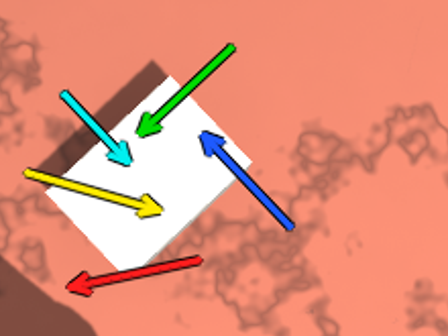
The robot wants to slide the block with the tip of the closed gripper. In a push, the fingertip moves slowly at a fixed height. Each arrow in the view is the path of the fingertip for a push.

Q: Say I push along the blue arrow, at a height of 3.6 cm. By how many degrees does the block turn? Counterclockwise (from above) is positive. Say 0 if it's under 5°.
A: 34
